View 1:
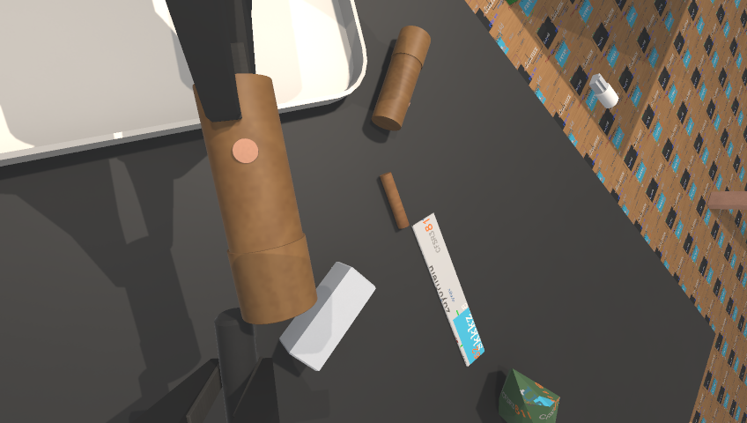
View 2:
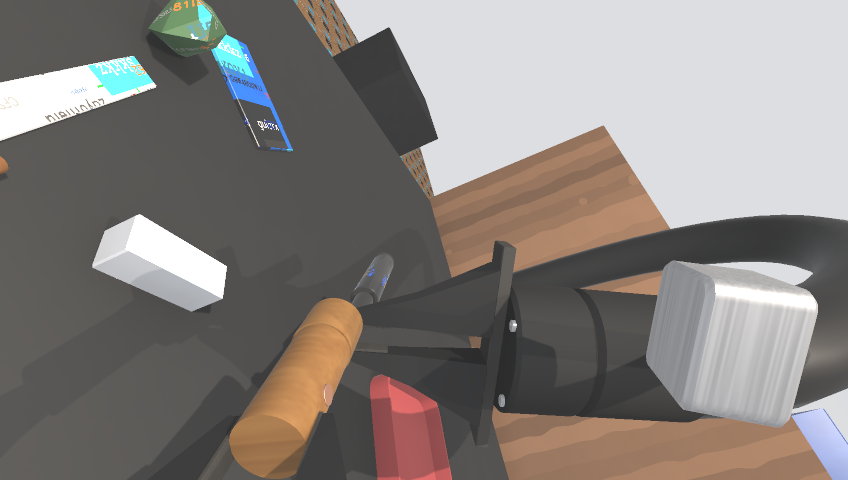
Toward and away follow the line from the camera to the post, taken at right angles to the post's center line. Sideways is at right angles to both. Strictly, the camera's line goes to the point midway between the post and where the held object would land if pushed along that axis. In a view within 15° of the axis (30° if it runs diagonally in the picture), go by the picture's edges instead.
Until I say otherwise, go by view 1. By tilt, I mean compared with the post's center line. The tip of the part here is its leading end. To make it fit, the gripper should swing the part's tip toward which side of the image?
Left

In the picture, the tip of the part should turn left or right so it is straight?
left

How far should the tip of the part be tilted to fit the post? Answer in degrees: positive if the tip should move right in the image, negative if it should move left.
-6°

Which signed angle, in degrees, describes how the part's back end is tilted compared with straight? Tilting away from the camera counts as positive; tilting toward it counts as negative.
+3°

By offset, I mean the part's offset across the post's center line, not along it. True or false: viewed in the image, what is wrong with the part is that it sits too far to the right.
True
